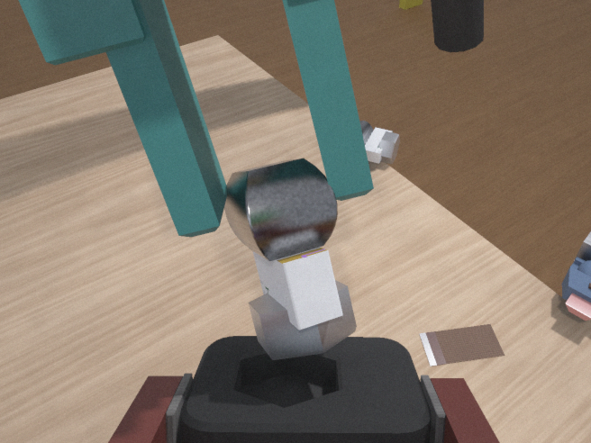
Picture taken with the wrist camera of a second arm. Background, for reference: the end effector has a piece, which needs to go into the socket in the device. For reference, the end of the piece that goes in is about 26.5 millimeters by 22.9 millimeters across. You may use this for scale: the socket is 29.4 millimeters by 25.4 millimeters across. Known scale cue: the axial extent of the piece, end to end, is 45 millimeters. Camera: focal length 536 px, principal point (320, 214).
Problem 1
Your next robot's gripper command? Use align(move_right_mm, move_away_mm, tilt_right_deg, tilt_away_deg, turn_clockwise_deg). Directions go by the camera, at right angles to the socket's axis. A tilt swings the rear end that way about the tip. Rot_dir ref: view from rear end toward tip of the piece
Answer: align(-4.9, -2.7, 14, -6, 19)
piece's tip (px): (307, 338)
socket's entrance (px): (287, 371)
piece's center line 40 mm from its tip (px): (270, 186)
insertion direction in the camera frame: [-0.02, 0.97, 0.24]
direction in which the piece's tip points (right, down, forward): [0.22, 0.97, 0.13]
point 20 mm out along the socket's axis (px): (288, 297)
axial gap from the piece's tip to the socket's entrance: 0.78 cm
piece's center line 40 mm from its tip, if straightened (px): (309, 184)
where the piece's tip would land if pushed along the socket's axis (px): (307, 366)
